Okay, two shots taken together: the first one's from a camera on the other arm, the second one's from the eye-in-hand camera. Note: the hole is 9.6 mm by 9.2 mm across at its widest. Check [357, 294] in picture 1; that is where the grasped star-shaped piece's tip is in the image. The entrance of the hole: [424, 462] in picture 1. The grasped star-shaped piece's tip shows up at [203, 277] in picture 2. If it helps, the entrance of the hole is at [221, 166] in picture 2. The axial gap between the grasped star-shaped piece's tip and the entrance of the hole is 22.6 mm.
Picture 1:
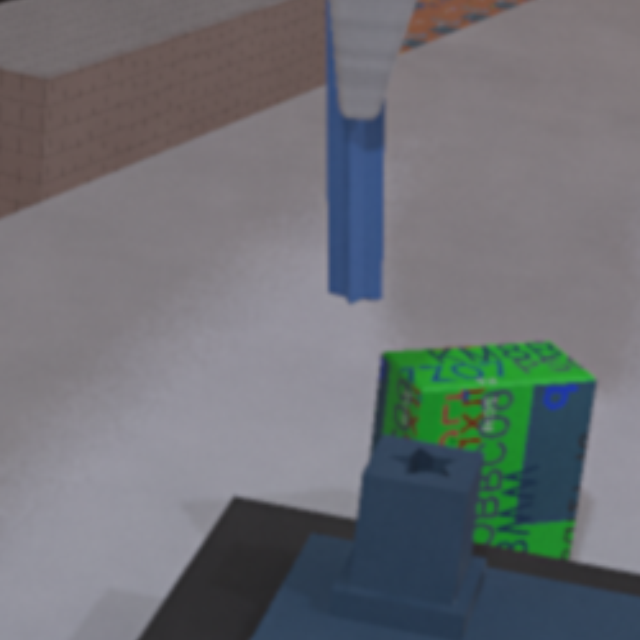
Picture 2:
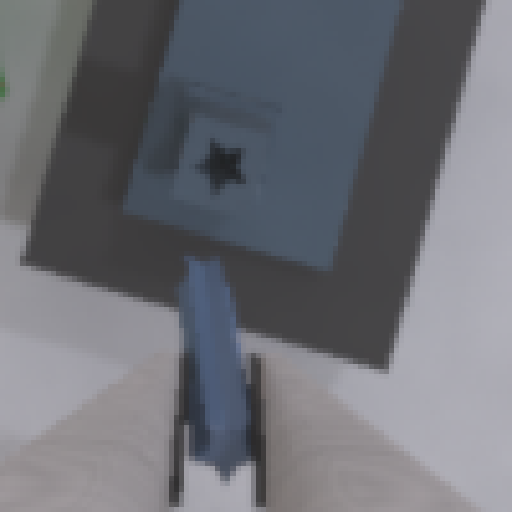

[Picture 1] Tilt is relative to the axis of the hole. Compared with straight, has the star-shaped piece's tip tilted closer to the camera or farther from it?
Farther from the camera.
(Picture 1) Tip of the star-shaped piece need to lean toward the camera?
Yes
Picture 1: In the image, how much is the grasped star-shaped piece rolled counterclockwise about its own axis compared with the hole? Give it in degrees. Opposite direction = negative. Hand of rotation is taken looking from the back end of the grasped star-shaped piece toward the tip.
15
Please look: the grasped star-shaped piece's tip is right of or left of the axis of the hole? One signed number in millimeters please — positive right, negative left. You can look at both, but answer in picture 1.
-11
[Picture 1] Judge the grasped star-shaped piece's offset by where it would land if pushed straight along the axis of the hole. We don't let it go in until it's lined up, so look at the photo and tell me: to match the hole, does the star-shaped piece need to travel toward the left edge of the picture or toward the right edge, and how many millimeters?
Toward the right edge, 11 mm
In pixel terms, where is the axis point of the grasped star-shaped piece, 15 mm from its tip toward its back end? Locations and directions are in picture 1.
[358, 189]
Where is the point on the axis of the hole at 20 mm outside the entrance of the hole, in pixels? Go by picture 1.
[441, 326]
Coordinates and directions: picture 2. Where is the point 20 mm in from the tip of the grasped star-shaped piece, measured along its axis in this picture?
[211, 341]
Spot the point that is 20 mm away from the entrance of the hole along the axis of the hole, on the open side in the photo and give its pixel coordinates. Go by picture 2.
[220, 195]
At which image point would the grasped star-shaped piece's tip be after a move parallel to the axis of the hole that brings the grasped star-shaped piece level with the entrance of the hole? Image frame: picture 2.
[206, 234]
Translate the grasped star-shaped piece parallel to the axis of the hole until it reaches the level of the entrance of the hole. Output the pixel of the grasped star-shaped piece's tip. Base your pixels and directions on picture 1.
[341, 449]
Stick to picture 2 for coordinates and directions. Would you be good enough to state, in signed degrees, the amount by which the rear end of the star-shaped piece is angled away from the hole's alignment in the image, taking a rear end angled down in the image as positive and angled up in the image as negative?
+6°
